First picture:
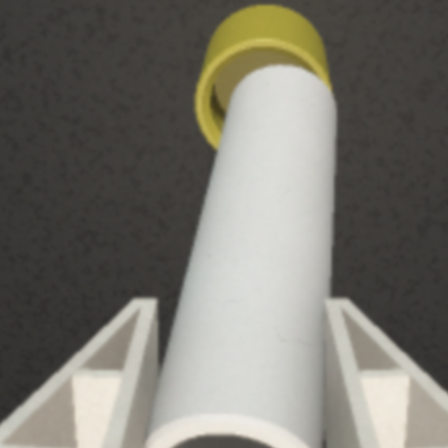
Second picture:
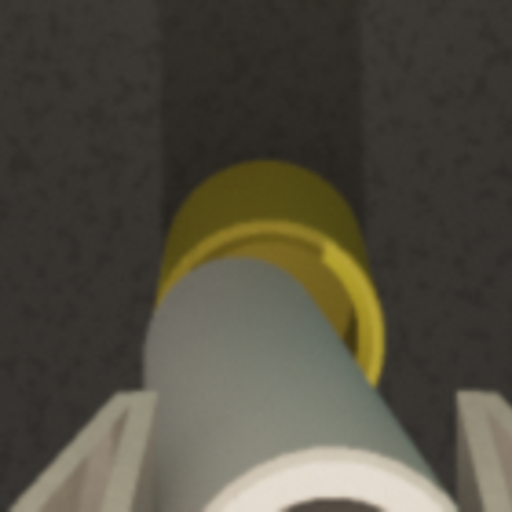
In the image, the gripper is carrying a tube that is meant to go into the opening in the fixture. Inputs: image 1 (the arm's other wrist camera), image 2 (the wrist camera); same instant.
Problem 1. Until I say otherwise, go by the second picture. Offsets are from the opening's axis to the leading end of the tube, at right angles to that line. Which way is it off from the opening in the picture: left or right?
Left
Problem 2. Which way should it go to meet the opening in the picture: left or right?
Right
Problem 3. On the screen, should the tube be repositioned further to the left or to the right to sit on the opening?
It should be repositioned further to the right.
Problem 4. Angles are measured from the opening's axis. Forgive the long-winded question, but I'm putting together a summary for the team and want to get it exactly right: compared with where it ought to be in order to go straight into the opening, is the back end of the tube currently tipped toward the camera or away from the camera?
Toward
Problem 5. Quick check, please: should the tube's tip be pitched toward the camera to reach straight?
Yes
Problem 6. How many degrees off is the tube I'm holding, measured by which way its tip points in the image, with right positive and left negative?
-4°
